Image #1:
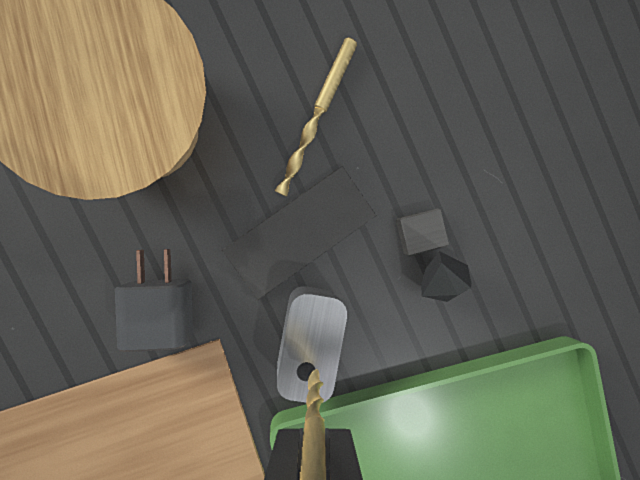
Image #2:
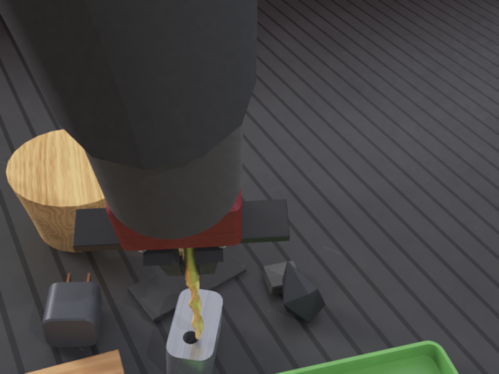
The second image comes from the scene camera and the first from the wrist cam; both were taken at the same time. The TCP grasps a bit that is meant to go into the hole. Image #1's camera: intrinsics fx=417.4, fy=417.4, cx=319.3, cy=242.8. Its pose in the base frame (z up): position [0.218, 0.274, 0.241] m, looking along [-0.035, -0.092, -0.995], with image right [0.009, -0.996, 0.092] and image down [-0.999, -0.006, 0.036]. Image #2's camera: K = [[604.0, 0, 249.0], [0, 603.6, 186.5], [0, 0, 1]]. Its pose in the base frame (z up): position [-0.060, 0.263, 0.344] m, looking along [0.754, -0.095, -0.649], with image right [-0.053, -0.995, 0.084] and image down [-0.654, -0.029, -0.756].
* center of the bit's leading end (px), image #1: (315, 376)
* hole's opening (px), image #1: (306, 371)
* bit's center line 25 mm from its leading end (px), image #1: (315, 398)
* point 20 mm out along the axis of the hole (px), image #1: (309, 387)
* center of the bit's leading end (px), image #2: (198, 334)
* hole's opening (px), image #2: (190, 337)
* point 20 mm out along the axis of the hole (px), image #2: (191, 316)
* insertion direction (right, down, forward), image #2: [-0.08, 0.76, 0.65]
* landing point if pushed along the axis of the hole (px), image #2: (198, 338)
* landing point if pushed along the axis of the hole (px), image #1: (315, 373)
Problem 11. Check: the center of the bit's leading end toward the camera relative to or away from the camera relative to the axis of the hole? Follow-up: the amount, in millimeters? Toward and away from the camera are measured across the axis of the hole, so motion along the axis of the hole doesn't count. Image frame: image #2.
toward, 0.7 mm
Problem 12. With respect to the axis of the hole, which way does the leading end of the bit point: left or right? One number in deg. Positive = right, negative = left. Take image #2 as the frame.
5.3
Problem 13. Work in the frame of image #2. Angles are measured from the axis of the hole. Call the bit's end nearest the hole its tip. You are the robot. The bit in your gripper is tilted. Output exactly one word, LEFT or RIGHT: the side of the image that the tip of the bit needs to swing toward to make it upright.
LEFT
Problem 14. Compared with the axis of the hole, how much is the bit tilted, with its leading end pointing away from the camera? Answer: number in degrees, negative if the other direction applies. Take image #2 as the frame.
0.0
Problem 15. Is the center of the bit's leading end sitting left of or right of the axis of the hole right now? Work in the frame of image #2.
right
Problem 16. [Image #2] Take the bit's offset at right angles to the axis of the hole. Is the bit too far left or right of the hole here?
right
